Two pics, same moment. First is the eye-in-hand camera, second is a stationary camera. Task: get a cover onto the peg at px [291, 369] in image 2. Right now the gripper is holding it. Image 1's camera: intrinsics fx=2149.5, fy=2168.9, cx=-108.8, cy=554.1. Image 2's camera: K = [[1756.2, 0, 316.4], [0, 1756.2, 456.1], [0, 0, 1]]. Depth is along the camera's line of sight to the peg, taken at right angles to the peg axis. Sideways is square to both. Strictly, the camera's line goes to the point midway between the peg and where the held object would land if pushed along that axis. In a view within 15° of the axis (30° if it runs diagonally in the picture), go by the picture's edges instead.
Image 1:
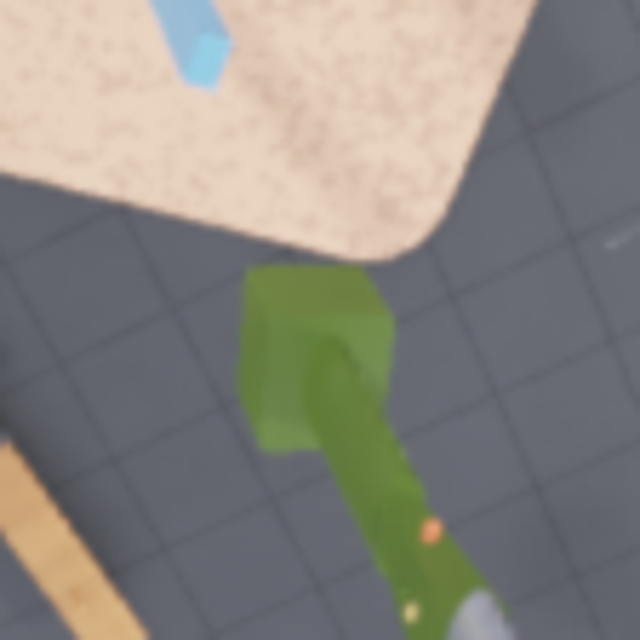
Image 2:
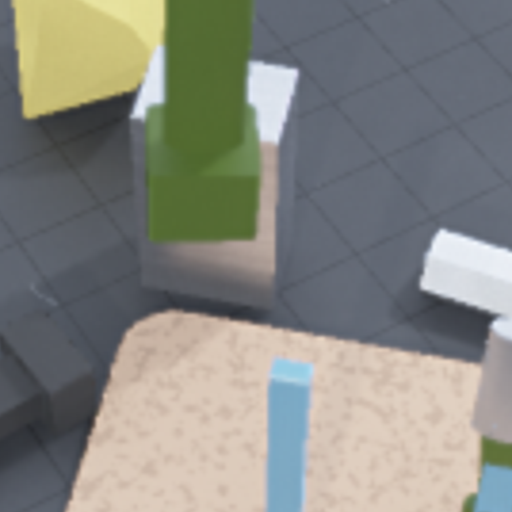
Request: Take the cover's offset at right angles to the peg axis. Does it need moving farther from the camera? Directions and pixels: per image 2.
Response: Yes.

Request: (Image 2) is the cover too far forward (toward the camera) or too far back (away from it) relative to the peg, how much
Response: too far forward, 4.2 mm

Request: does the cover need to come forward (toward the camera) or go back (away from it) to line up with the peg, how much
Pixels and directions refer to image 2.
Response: back, 4.2 mm

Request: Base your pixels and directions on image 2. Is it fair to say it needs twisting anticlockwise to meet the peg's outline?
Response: No

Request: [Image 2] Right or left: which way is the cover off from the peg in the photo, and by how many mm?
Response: Left, 11.8 mm

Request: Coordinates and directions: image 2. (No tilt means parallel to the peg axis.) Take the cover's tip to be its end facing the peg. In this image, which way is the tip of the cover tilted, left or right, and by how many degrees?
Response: Left, 2.6 degrees

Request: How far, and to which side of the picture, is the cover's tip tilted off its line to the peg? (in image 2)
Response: 2.6° to the left

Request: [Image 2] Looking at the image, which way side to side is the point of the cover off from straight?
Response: Left
